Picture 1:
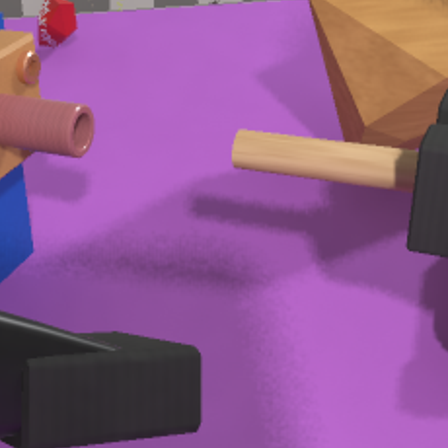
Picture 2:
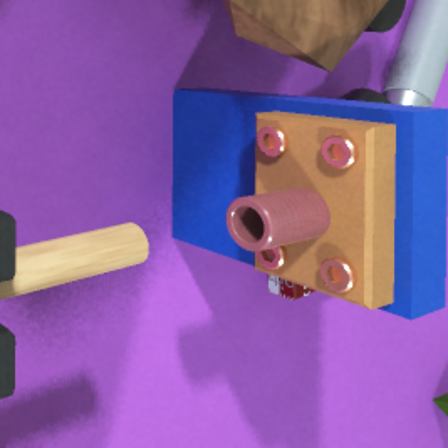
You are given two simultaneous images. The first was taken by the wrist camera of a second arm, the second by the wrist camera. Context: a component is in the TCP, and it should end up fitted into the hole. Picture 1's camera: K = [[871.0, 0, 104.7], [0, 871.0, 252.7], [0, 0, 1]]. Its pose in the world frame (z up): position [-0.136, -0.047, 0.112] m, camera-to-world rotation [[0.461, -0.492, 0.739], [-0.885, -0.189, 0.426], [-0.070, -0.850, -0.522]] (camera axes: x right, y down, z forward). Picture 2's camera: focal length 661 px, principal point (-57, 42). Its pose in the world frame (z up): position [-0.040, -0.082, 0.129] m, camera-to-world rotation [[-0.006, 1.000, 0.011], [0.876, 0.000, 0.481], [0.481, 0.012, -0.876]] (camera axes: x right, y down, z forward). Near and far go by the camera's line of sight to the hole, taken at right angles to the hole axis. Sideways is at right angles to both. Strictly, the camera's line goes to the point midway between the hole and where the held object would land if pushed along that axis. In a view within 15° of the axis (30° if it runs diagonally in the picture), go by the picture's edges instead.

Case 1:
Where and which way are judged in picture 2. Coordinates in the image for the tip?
(133, 242)

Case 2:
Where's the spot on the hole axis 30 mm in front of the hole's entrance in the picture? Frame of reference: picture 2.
(134, 247)

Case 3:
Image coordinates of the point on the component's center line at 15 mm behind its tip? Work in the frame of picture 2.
(64, 259)

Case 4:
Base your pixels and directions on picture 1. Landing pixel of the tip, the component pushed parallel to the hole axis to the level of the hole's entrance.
(77, 125)

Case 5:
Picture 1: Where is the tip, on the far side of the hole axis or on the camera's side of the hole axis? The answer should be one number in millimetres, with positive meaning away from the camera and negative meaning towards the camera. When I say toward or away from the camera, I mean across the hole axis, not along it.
-2.3

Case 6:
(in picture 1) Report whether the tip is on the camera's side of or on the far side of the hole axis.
Camera's side

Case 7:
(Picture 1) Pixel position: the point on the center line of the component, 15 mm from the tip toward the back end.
(324, 159)

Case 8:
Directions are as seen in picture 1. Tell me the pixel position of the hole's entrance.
(82, 131)

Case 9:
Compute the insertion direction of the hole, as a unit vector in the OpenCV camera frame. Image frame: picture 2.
[0.88, 0.00, 0.48]

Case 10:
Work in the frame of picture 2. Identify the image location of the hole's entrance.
(247, 224)

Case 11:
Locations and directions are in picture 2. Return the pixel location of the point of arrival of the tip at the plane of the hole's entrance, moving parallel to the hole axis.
(256, 218)

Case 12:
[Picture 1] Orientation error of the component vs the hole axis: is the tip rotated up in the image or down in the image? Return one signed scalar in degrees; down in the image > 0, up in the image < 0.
0.8

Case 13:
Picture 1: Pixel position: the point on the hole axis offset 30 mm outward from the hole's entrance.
(230, 153)

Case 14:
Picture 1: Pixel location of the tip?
(238, 148)

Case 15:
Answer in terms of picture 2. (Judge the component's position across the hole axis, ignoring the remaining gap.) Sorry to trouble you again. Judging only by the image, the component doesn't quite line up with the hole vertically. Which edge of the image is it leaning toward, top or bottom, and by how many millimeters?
Top, 0.7 mm

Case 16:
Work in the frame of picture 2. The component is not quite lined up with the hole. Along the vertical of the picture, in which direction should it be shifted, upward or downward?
Downward
